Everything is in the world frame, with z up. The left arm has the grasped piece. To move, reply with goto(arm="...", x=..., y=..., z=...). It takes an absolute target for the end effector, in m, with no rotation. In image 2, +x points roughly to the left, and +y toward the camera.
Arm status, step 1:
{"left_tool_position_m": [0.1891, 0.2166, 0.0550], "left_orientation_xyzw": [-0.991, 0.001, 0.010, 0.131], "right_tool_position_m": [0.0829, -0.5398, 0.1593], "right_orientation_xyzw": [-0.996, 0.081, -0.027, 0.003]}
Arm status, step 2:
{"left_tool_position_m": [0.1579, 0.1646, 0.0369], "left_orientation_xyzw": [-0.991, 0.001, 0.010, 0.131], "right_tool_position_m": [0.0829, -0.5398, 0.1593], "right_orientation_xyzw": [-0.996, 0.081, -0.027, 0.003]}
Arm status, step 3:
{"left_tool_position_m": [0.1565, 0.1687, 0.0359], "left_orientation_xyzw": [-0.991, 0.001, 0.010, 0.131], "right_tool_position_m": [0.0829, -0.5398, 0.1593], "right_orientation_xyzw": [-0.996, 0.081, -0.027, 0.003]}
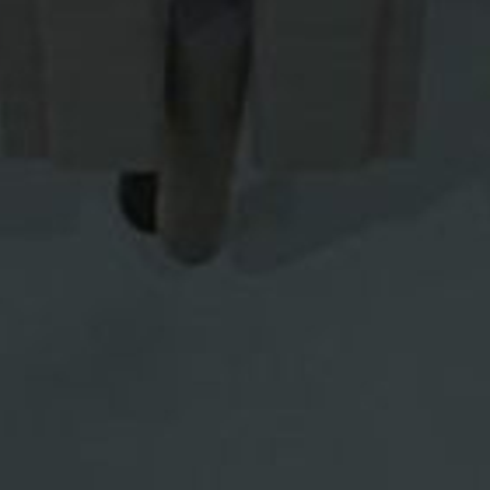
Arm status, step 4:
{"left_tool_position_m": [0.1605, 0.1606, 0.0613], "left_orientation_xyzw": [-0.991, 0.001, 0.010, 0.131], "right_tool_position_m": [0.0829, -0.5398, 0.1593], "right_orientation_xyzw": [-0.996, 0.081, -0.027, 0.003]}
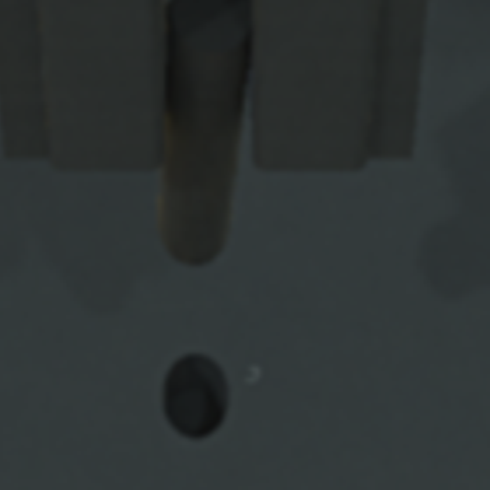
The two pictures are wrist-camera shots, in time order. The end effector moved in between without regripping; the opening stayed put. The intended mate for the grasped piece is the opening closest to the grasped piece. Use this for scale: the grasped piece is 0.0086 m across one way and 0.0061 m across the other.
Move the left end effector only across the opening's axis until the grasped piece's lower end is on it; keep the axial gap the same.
goto(arm="left", x=0.1599, y=0.1619, z=0.0613)
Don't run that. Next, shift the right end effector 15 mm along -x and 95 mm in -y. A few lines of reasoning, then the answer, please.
Now at [0.0829, -0.5398, 0.1593]
Move by [-0.0150, -0.0950, 0.0000]
x: 0.0829 - 0.0150 = 0.0679
y: -0.5398 - 0.0950 = -0.6348
z: 0.1593 + 0.0000 = 0.1593
=> goto(arm="right", x=0.0679, y=-0.6348, z=0.1593)
